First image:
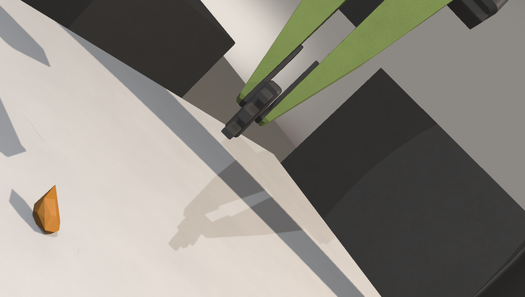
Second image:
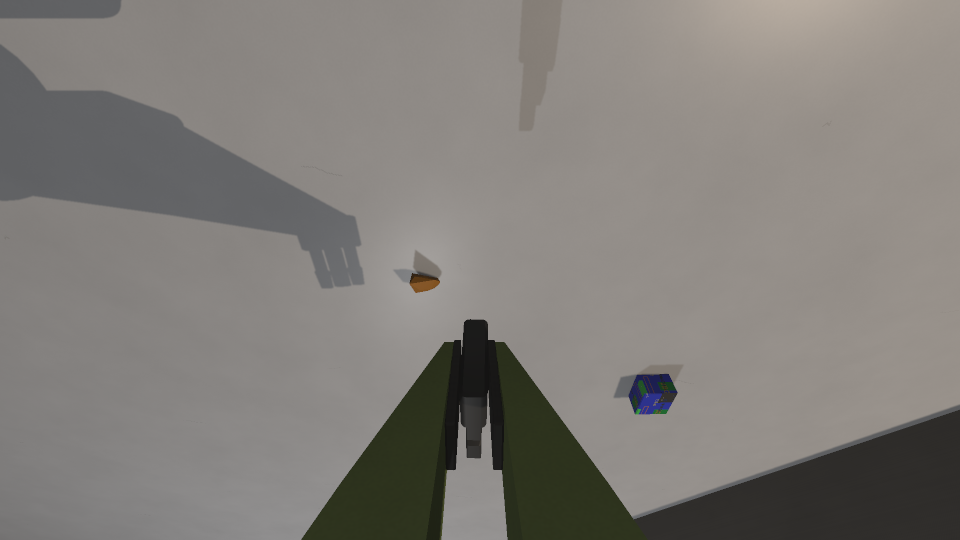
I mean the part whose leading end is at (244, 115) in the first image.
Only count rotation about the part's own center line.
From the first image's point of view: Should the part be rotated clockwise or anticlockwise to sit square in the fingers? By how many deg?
2 degrees clockwise

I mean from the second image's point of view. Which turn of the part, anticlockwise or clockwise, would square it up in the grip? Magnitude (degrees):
2 degrees anticlockwise
